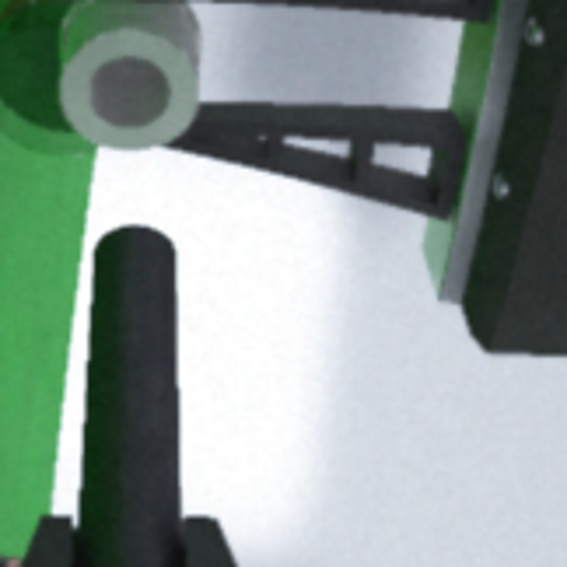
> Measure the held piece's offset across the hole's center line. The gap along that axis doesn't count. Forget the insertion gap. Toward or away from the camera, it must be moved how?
Toward the camera
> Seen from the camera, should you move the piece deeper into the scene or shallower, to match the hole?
Shallower
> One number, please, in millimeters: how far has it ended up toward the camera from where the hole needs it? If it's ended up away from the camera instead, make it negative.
-13.6 mm
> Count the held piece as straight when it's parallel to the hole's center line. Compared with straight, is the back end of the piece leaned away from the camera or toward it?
Away from the camera
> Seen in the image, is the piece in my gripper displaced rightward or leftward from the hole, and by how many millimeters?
Rightward, 1.5 mm
